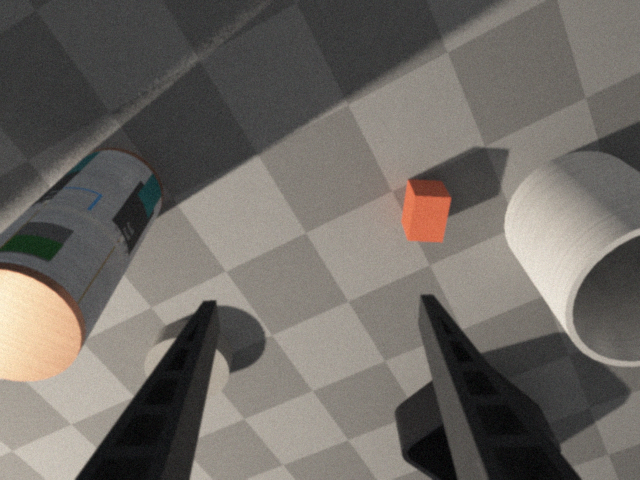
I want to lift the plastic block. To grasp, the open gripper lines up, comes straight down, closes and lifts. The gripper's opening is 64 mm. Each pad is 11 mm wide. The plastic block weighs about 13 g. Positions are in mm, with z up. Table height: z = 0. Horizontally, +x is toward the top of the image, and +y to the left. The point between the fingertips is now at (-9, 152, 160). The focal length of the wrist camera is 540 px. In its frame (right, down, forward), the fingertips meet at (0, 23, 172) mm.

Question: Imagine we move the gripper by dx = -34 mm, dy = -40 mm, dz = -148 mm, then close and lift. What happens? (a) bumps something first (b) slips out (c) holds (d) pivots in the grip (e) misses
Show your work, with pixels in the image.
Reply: Open fingertips: (328, 211) and (436, 208)
Their height above the table: 12 mm
Way in: a finger hits the plastic block at (448, 208).
Answer: a
